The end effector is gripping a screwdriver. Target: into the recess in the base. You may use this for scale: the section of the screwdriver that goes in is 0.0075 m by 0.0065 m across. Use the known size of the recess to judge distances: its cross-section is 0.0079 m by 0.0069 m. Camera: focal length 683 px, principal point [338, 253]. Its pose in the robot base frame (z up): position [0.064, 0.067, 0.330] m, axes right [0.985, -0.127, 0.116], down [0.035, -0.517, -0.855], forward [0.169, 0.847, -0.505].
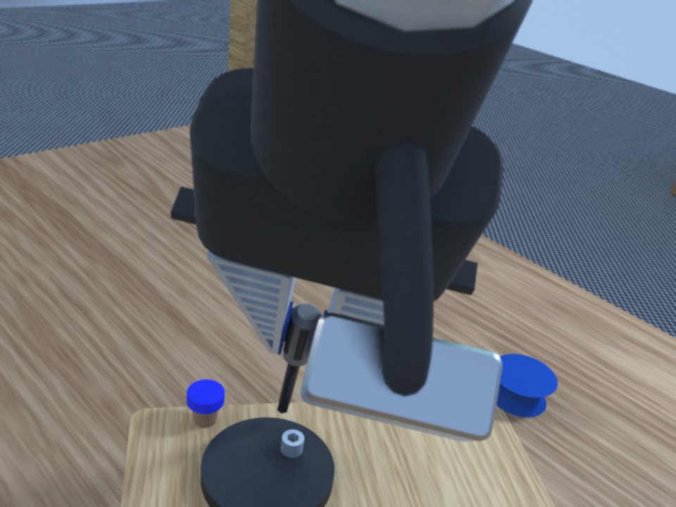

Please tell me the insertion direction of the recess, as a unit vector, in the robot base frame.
[0.00, 0.00, -1.00]
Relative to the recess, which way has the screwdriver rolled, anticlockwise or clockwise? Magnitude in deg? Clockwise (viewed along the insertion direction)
6 degrees clockwise
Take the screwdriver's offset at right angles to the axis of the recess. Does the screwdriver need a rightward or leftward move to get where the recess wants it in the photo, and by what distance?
Rightward, 8.5 mm
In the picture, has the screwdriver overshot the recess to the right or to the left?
It has overshot to the left.
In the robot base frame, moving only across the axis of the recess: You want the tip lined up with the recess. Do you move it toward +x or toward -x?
+x
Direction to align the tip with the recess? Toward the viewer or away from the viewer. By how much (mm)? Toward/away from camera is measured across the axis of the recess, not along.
21.3 mm toward
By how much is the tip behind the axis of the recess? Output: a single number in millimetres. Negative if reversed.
21.3
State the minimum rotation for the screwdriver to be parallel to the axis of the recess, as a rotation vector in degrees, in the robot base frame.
[-18, -2, 0]
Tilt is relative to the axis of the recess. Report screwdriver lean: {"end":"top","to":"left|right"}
{"end":"top","to":"right"}
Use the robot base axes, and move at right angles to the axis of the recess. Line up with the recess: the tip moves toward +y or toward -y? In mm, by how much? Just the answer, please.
22.3 mm -y
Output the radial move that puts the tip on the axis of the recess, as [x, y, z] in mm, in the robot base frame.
[5.4, -22.3, 0.0]
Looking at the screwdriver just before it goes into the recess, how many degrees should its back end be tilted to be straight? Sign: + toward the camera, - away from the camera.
-18°
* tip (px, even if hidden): [282, 409]
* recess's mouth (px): [293, 437]
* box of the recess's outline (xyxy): [287, 433, 298, 442]
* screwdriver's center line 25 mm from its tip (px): [287, 389]
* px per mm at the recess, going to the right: 1.6
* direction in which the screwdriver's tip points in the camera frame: [-0.18, 0.65, 0.74]
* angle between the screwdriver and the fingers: 13 degrees
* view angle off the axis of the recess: 44 degrees
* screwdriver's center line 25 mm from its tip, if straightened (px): [285, 379]
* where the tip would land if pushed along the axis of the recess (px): [282, 411]
